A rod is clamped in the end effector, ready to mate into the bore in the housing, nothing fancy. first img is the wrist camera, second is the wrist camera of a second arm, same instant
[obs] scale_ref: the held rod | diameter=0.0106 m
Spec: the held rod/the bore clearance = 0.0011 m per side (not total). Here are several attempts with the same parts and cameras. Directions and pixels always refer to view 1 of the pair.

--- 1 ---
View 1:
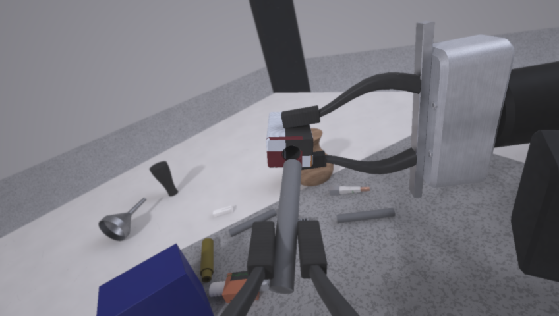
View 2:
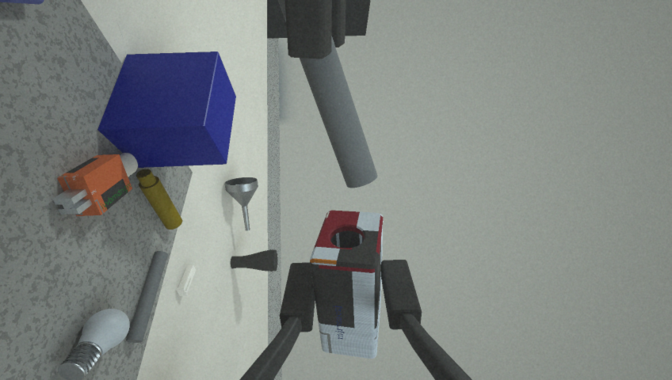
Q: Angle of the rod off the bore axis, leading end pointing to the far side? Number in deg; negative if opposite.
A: -18
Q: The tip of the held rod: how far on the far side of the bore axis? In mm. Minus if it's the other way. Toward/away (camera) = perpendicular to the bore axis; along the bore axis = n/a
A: -5.8
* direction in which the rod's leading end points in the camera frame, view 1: [0.09, -0.75, 0.66]

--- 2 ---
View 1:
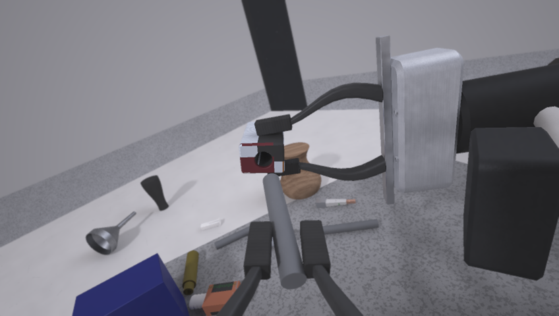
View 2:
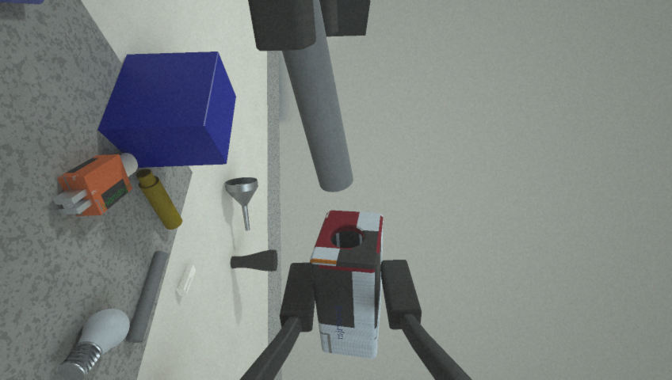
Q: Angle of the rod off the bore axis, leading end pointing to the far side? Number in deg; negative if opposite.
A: -4
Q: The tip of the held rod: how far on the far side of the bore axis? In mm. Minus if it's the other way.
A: 0.4
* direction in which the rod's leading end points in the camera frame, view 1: [-0.17, -0.52, 0.84]

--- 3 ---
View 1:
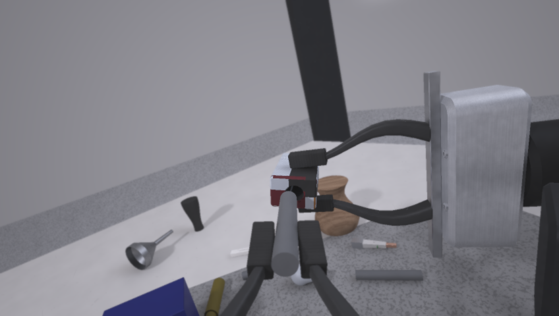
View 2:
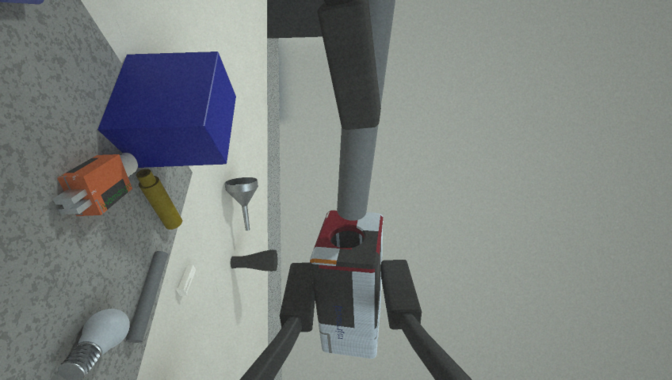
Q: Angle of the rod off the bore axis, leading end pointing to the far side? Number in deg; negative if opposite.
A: 9
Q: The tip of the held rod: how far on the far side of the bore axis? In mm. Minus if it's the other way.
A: -1.0
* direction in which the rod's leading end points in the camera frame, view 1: [0.04, -0.22, 0.97]

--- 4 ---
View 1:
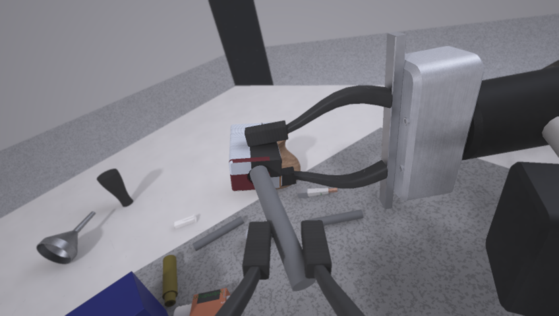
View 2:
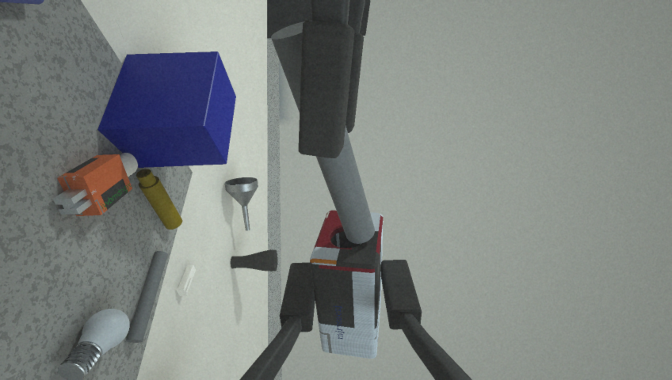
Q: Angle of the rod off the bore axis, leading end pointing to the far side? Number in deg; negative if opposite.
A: -11
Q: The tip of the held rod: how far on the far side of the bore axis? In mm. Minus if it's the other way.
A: -4.9
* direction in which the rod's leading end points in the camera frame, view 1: [-0.34, -0.65, 0.68]

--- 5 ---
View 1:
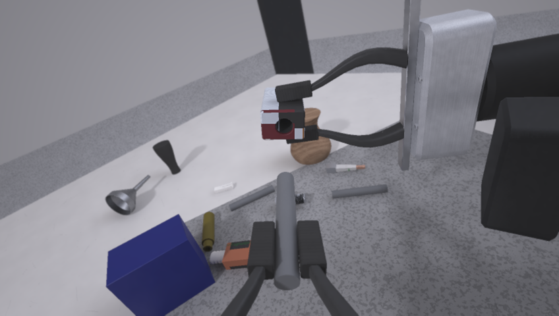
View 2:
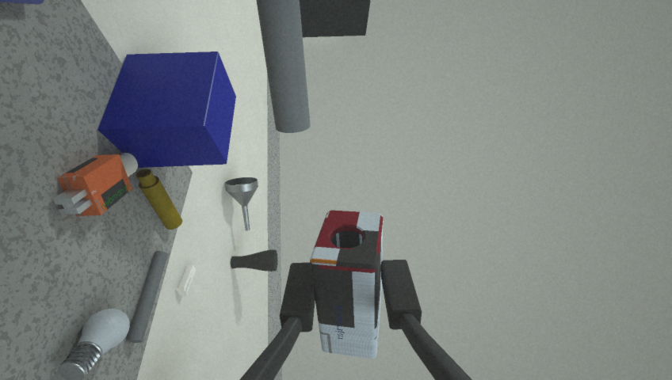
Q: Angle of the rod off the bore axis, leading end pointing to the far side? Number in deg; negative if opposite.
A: 1
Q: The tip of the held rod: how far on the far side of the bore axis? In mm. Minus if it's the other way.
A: 14.9
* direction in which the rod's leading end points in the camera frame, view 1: [0.00, -0.54, 0.84]

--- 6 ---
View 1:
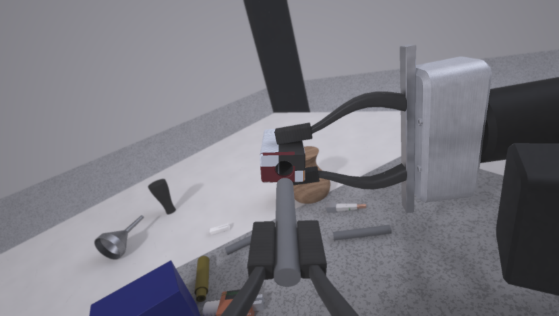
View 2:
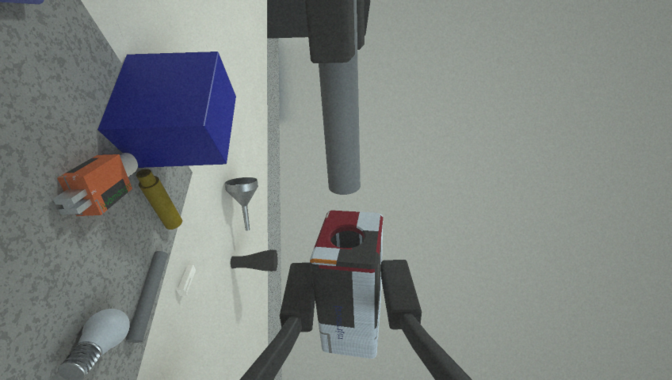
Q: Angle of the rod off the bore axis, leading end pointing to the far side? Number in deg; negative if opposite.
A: 0
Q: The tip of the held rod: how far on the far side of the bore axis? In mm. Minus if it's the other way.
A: 0.0
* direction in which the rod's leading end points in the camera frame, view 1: [-0.01, -0.44, 0.90]
